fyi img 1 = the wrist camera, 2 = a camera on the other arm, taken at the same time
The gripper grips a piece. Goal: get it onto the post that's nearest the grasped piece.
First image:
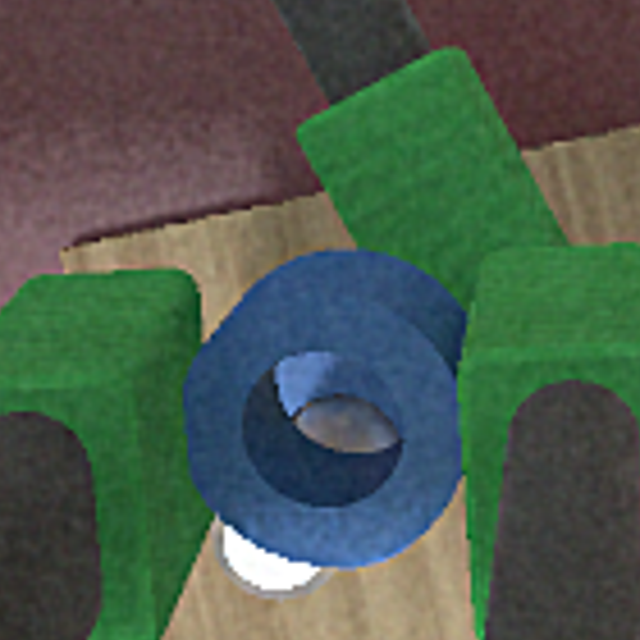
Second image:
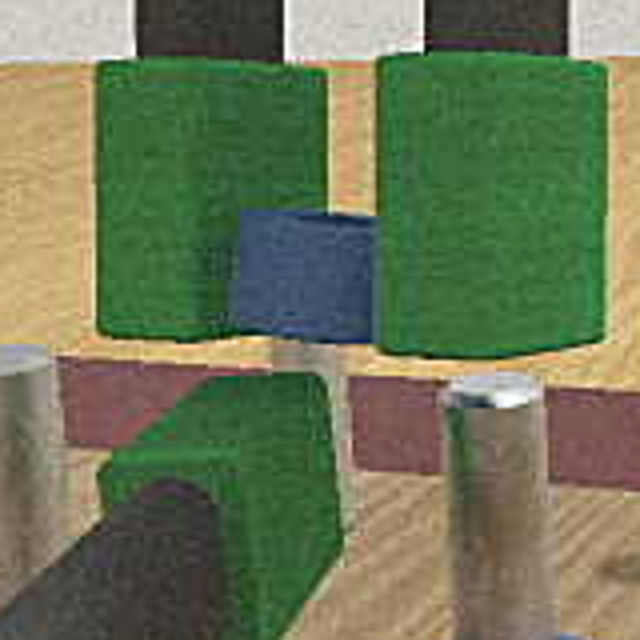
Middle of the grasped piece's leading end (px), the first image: [353, 379]
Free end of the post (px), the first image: [276, 535]
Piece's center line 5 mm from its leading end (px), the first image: [334, 410]
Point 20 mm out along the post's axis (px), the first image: [204, 624]
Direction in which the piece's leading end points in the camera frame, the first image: [0.07, -0.21, 0.97]
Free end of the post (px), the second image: [490, 382]
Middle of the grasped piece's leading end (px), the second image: [338, 329]
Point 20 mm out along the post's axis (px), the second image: [476, 125]
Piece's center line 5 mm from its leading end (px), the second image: [345, 261]
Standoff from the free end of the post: 6 mm
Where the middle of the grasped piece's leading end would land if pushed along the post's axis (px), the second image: [344, 409]
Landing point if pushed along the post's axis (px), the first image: [369, 363]
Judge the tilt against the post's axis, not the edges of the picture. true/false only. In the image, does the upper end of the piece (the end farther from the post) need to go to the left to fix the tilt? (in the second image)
true
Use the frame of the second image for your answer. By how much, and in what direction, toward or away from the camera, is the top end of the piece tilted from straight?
6° away from the camera
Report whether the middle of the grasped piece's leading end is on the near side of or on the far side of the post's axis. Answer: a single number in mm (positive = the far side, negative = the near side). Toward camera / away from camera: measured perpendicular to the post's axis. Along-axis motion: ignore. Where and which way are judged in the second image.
-4
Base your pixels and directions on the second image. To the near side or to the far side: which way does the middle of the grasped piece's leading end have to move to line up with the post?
Far side
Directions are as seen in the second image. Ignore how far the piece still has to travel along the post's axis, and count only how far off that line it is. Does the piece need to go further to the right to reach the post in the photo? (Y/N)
Y
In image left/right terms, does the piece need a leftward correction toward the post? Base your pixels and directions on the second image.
No
